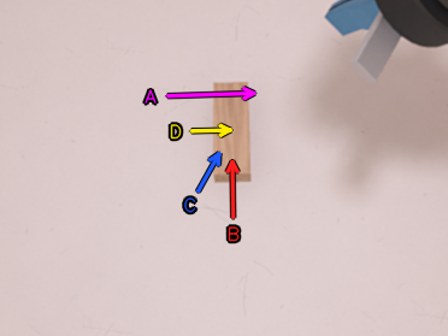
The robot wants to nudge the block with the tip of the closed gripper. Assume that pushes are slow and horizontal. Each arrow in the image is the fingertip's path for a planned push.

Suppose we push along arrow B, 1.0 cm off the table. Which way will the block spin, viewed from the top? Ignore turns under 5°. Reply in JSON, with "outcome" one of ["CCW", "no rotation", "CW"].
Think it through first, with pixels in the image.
The push goes from (233, 217) to (232, 161).
In the image, it goes mostly up.
The center of mass is at (231, 131).
The push's line passes through the center of mass.
Pushing up, through the center of mass, slides it with almost no turn.
Answer: {"outcome": "no rotation"}
